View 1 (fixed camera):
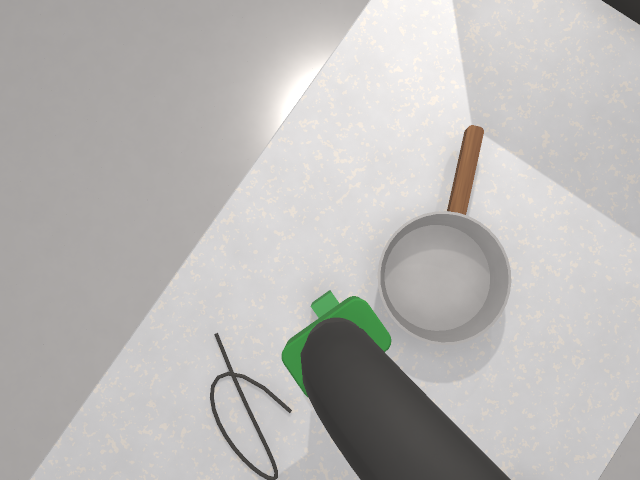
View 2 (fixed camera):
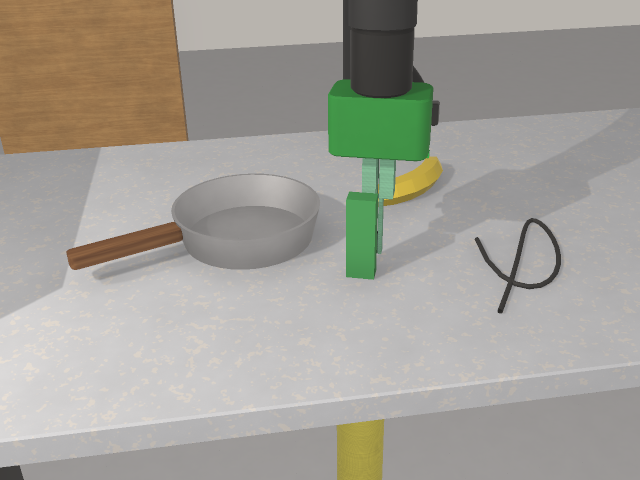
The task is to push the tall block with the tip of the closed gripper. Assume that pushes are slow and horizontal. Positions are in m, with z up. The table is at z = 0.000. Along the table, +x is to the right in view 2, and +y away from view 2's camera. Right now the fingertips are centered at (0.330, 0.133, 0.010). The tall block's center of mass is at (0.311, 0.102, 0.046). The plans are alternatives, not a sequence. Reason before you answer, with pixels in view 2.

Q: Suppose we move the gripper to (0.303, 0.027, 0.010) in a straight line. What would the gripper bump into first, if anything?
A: Path of the gripper's tip: (377, 250) to (356, 306)
Height above the table: 0.010 m to 0.010 m
After 0.015 m, a finger hits the tall block at (359, 192).
Answer: The tall block

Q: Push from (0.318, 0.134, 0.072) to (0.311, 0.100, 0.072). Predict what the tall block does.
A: Center of mass: (361, 236)
Path: (366, 199) to (361, 214)
The push is 0.072 m up, and the edge of the base is 0.009 m past the center of mass.
Tipping takes table friction over about 0.1, and most tables have more.
Answer: It starts to tip over.
